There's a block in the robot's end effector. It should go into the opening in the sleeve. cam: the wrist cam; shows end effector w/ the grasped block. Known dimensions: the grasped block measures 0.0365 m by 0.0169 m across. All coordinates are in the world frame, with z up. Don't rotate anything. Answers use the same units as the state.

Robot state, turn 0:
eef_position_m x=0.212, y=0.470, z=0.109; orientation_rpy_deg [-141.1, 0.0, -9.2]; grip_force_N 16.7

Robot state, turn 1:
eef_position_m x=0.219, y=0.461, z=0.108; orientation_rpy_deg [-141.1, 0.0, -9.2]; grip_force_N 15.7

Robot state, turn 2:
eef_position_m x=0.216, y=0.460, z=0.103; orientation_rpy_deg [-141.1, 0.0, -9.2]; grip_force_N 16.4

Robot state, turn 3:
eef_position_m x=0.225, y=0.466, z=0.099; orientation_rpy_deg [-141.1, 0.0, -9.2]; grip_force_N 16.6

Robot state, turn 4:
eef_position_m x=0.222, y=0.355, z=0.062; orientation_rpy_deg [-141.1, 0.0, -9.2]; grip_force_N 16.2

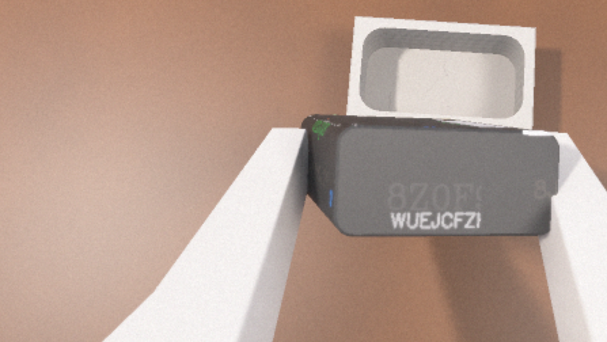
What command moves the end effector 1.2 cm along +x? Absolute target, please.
x=0.234, y=0.355, z=0.062
